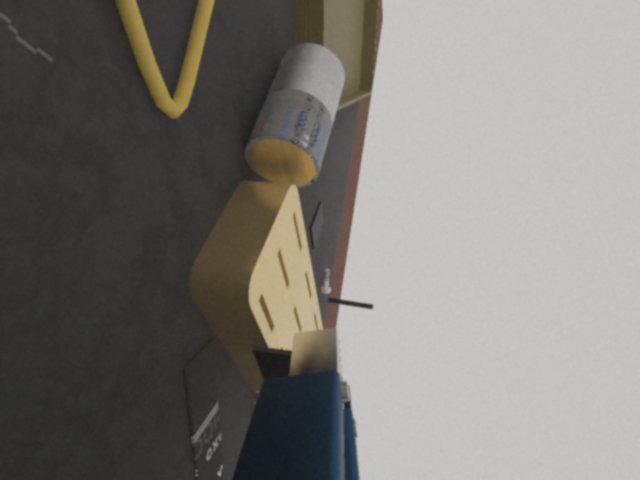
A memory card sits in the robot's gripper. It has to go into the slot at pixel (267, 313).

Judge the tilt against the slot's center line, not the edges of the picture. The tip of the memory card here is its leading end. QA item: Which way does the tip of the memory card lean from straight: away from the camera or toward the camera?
The tip leans 9° away from the camera.
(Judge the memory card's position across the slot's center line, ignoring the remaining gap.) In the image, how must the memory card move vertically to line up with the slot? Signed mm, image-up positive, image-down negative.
+20.7 mm
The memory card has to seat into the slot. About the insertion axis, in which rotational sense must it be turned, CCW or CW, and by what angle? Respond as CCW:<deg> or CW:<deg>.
CCW:16
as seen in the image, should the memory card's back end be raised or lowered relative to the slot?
it should be lowered.
